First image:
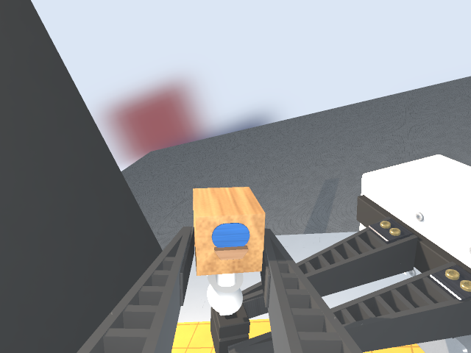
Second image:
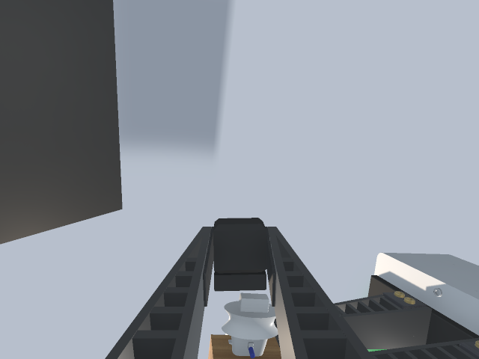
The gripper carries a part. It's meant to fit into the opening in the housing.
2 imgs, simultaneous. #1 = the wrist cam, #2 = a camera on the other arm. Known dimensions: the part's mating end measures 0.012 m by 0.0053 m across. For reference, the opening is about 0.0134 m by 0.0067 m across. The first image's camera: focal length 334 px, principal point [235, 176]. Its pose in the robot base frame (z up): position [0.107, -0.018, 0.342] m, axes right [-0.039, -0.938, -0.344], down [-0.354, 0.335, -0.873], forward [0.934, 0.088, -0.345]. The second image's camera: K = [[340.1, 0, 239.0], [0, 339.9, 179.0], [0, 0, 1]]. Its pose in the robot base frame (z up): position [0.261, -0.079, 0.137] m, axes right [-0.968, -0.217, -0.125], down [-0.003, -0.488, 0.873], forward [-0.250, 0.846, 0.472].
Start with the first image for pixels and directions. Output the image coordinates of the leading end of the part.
[224, 306]

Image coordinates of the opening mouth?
[229, 307]

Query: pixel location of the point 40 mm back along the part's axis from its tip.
[225, 218]

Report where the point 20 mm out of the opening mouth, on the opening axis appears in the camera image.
[230, 271]

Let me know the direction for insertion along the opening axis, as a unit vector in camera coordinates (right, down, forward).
[-0.03, 0.92, 0.39]

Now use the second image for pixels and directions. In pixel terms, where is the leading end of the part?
[254, 296]

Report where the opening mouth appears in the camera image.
[239, 283]

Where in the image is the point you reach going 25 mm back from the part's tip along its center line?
[247, 351]

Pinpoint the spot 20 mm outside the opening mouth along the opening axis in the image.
[239, 329]

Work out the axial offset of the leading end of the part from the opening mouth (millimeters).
7.5 mm

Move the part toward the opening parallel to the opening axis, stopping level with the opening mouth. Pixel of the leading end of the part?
[254, 279]

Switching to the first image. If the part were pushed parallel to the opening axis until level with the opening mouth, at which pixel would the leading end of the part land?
[224, 319]

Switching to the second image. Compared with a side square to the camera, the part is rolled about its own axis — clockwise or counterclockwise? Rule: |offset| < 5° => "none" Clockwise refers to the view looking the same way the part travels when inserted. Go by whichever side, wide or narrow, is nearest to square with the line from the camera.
clockwise

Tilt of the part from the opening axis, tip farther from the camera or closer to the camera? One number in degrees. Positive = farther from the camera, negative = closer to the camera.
1

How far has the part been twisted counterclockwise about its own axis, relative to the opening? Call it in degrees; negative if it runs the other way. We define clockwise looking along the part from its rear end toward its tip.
-6

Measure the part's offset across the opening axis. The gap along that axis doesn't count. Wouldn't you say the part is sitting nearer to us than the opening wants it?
No

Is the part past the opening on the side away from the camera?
Yes

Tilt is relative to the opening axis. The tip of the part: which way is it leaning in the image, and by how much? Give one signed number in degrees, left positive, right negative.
-7°

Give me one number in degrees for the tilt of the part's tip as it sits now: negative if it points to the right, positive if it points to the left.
-7°

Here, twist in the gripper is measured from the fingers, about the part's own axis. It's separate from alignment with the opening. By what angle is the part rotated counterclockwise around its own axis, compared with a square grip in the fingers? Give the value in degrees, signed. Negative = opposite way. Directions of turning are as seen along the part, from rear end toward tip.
8
